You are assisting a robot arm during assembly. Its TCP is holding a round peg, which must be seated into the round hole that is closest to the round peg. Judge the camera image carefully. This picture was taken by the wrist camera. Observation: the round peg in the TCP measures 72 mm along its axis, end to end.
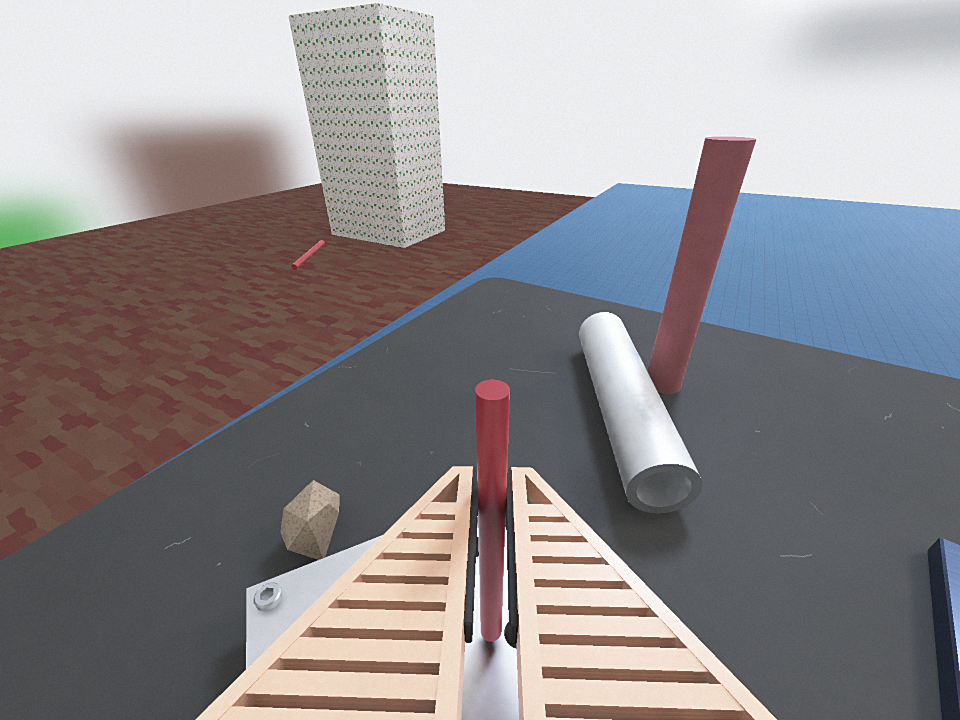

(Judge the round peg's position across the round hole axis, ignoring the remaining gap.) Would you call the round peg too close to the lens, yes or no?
Yes

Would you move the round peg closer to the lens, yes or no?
No

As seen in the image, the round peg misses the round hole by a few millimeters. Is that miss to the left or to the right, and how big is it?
To the left, 7 mm

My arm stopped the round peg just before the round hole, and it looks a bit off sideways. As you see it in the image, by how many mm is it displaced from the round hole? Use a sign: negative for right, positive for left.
+7 mm
